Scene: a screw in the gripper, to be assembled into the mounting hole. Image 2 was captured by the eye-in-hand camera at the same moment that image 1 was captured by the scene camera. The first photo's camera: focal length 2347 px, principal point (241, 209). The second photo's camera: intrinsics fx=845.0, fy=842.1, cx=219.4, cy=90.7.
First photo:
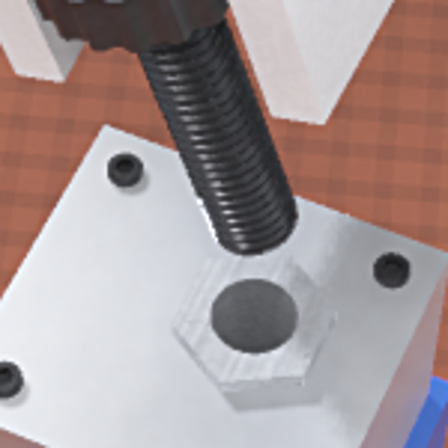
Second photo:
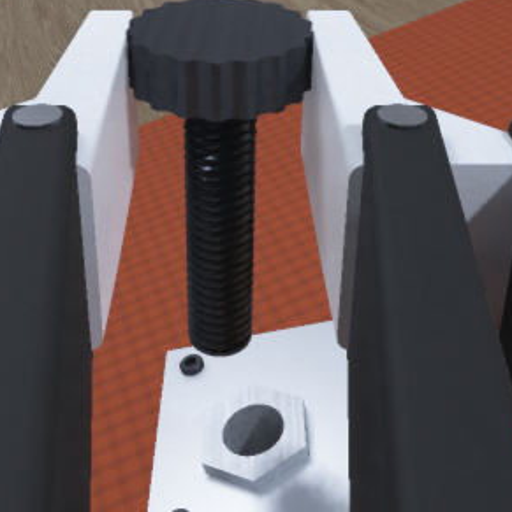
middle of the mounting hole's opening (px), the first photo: (254, 315)
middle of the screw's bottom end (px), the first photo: (256, 222)
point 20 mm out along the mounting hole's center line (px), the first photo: (256, 224)
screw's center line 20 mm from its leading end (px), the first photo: (210, 109)
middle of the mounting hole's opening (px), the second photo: (253, 429)
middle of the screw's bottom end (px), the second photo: (220, 336)
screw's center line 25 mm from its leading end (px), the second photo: (220, 196)
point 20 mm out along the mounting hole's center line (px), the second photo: (220, 338)
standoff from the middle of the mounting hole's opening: 20.4 mm
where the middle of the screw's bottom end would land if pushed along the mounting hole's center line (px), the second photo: (253, 429)
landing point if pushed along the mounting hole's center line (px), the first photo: (253, 316)
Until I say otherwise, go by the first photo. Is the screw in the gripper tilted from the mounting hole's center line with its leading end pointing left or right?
right
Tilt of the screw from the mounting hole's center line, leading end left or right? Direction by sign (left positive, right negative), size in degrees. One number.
-15
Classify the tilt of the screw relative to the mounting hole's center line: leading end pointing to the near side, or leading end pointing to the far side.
near side
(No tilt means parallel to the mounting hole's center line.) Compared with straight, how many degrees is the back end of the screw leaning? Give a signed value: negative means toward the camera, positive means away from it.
+5°
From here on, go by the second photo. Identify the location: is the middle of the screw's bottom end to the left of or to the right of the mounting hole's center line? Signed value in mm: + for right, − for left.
0.1
